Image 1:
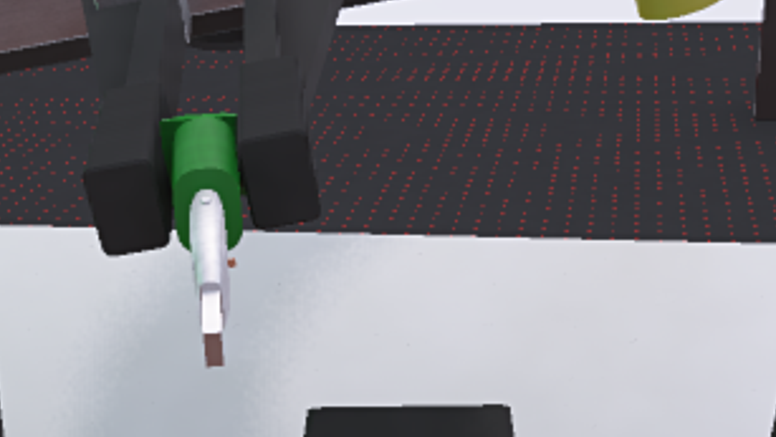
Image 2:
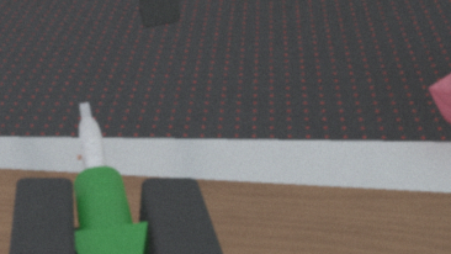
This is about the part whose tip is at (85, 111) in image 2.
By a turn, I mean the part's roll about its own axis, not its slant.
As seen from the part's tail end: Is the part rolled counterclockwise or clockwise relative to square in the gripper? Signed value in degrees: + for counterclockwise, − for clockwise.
8
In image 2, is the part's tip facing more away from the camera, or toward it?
Away
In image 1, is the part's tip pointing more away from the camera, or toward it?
Toward
